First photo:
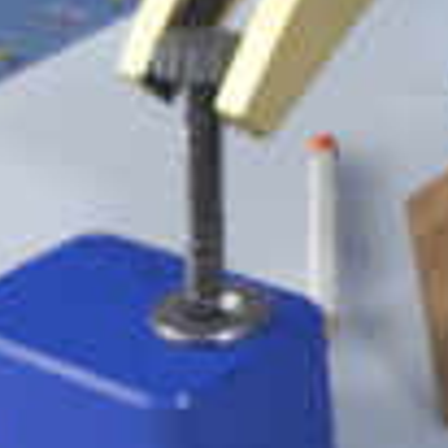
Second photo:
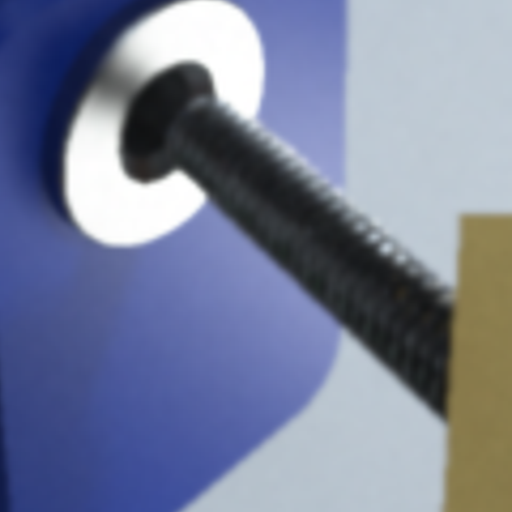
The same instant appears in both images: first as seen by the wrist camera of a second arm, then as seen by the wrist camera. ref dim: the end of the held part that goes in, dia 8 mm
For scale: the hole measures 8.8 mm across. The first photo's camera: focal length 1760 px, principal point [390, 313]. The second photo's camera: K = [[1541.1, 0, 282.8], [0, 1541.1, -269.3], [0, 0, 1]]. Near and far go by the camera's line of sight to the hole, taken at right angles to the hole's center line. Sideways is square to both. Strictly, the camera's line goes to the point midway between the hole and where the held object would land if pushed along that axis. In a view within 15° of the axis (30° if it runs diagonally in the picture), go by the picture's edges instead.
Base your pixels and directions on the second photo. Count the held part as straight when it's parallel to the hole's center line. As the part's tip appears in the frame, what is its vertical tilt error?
Tip tilted up
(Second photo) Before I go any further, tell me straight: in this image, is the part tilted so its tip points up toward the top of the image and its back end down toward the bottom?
Yes
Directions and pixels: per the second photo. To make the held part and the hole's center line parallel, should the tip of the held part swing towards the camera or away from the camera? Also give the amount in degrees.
Towards, 5°
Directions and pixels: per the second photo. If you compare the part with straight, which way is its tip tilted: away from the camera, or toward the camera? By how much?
Away from the camera, 5 degrees
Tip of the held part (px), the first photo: [205, 296]
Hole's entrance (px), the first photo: [211, 307]
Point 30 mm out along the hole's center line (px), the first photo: [194, 168]
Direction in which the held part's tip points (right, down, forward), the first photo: [-0.03, 0.93, 0.36]
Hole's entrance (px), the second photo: [169, 122]
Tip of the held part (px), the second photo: [200, 131]
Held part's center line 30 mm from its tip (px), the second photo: [425, 334]
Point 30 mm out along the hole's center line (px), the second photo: [428, 287]
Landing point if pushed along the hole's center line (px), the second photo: [177, 117]
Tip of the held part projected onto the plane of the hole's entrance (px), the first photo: [207, 310]
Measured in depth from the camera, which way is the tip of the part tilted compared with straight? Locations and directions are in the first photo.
Toward the camera
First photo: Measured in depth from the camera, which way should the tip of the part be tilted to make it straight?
Away from the camera
